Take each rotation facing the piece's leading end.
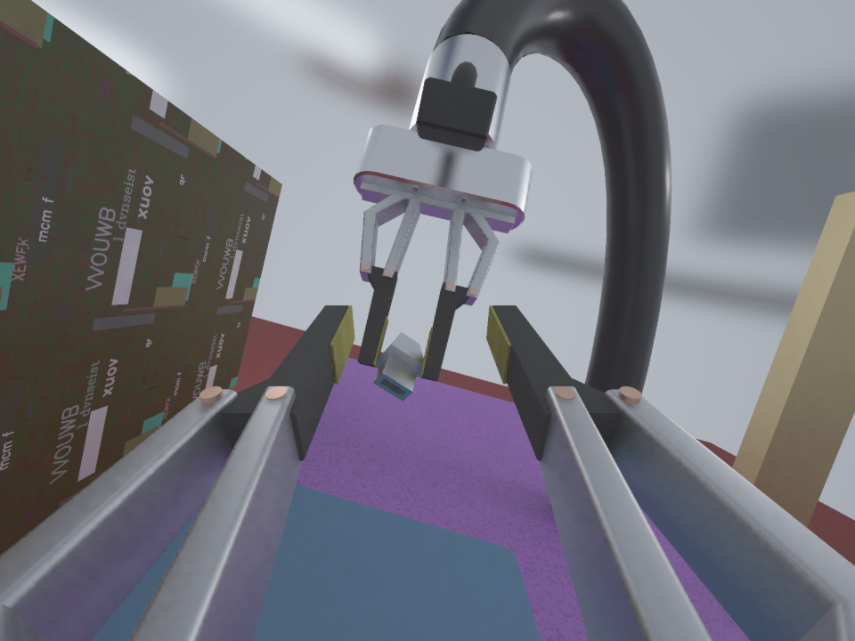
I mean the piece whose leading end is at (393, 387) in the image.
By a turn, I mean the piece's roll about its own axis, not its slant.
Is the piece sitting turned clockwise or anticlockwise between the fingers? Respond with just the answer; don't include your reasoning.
Clockwise
